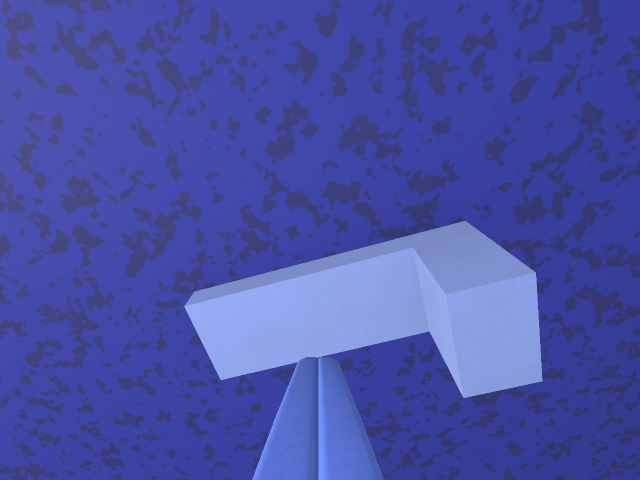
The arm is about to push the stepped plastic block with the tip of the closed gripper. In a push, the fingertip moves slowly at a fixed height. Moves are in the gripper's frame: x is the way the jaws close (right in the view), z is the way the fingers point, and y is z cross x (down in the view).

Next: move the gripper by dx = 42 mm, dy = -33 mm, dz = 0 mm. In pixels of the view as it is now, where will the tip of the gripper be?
(508, 248)

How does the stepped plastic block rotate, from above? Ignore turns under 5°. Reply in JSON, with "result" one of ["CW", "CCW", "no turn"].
{"result": "CW"}

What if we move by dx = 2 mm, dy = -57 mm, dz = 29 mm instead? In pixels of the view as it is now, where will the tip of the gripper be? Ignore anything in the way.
(327, 127)
